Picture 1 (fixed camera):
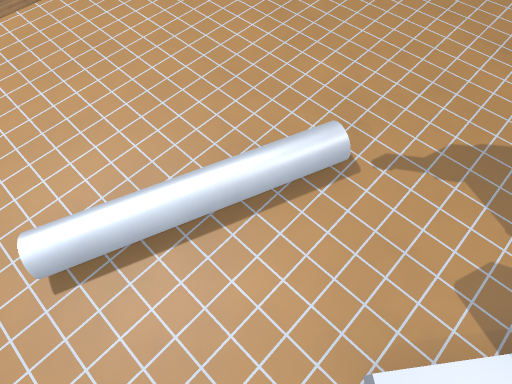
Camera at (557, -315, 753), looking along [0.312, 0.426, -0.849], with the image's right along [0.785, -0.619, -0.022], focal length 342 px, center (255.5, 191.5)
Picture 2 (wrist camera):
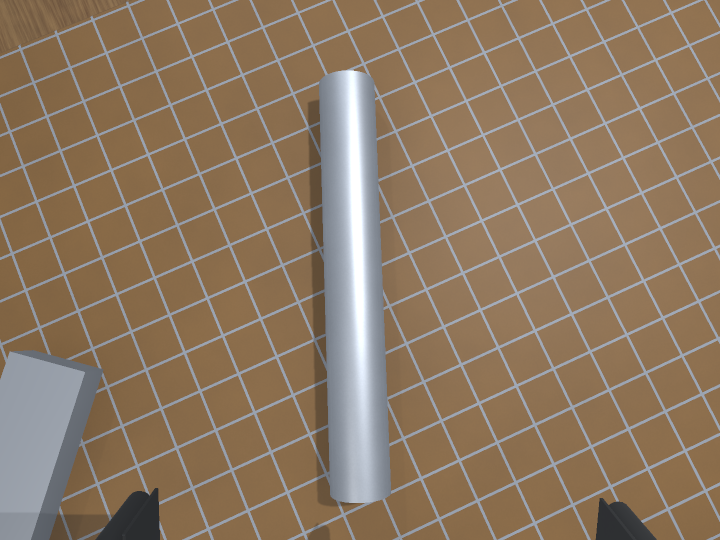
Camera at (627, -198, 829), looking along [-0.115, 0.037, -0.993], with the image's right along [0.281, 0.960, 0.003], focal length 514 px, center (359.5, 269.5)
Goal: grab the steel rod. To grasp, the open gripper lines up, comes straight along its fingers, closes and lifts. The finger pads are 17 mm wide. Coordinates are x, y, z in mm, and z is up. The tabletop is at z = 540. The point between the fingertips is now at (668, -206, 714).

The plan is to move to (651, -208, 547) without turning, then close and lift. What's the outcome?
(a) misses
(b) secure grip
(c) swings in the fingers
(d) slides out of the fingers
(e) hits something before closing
c

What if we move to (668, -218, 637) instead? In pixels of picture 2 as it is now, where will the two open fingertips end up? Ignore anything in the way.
(210, 454) and (465, 460)

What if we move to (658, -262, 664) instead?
(35, 486) and (335, 492)

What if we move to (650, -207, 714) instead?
(135, 440) and (563, 450)
